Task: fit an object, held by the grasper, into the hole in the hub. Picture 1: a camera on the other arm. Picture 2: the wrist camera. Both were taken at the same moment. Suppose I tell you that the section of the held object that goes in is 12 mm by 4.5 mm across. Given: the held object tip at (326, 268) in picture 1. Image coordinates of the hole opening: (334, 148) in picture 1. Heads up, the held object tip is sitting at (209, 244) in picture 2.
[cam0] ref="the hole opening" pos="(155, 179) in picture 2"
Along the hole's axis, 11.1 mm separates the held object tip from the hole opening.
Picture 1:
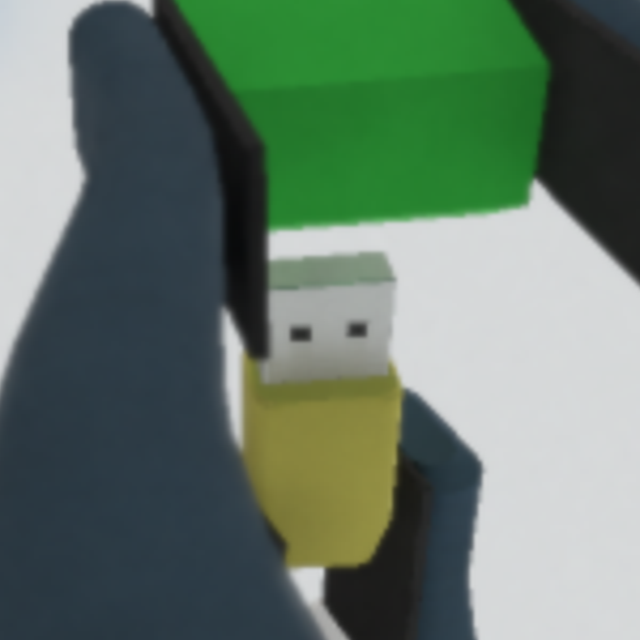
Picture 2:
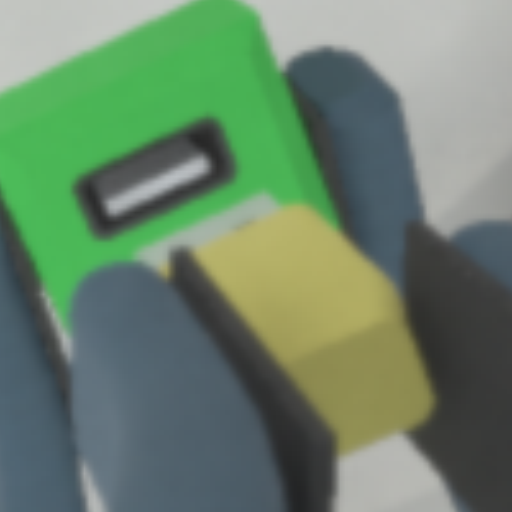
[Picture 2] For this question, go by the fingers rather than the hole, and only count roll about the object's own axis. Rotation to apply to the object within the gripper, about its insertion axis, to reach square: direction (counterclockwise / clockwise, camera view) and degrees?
clockwise, 20°
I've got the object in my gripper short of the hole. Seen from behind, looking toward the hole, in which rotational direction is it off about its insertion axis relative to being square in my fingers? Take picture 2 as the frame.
Counter-clockwise
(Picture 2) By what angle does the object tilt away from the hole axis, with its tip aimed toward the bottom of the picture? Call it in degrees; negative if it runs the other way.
0
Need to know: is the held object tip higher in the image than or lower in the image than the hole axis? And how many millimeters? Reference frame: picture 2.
2.8 mm lower
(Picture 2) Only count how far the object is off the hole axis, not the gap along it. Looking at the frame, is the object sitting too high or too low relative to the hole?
Too low
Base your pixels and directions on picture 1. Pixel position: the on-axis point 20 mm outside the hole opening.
(324, 316)
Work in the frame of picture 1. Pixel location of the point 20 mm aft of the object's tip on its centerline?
(317, 425)
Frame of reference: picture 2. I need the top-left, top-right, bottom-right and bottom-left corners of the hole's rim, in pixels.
(81, 185), (210, 124), (229, 173), (101, 233)
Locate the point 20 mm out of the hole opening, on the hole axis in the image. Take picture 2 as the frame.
(208, 243)
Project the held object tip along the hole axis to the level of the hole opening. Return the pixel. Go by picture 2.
(179, 209)
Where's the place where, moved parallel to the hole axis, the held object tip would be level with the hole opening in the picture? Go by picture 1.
(331, 171)
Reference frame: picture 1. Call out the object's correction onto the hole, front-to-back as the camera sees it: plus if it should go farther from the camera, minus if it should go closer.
+3.7 mm
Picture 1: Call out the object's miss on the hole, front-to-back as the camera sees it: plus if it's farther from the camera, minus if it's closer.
-3.7 mm
